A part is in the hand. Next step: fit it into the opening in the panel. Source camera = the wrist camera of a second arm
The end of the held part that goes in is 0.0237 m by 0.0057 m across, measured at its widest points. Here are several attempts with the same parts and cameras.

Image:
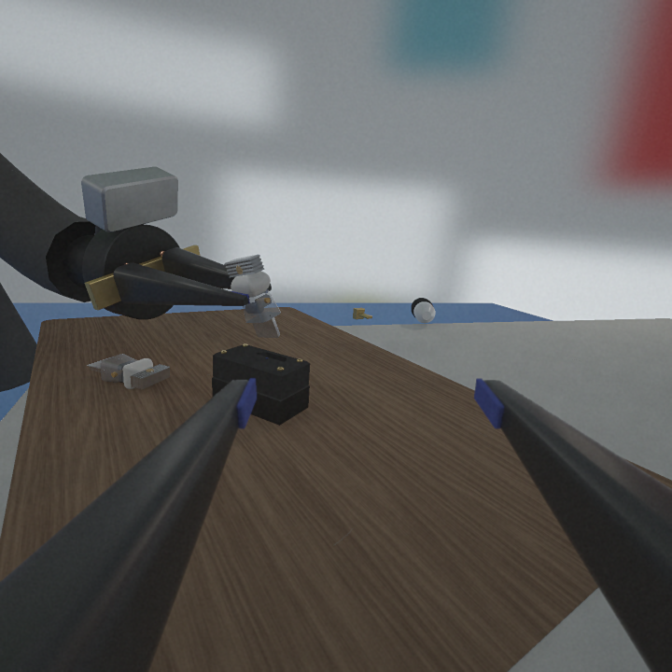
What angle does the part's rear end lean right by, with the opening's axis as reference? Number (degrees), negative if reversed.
-21

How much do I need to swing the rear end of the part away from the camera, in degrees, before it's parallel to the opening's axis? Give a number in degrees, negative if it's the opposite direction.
+2

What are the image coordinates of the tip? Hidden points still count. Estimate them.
(270, 336)

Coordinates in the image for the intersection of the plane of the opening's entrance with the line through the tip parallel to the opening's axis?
(269, 355)

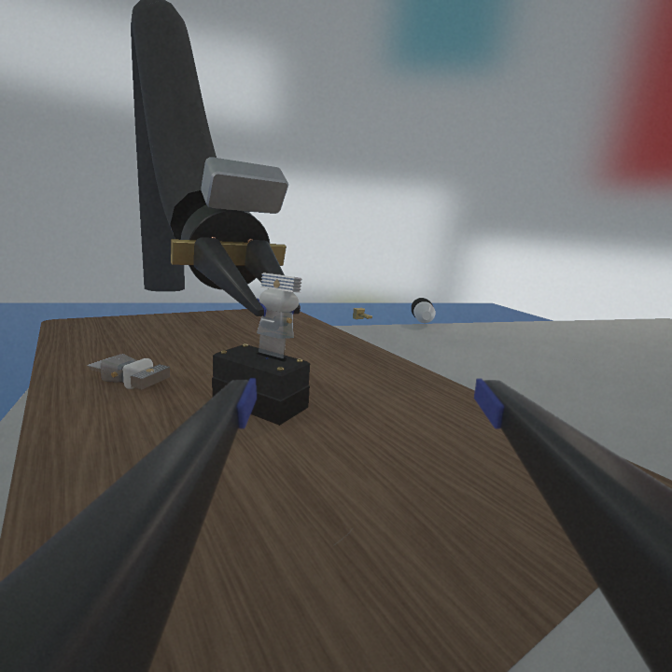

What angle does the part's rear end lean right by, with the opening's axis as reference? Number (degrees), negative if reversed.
+4

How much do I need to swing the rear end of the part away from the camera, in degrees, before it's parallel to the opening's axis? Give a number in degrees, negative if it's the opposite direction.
-8

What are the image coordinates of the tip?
(272, 354)

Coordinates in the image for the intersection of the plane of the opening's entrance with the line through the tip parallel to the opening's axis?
(272, 356)
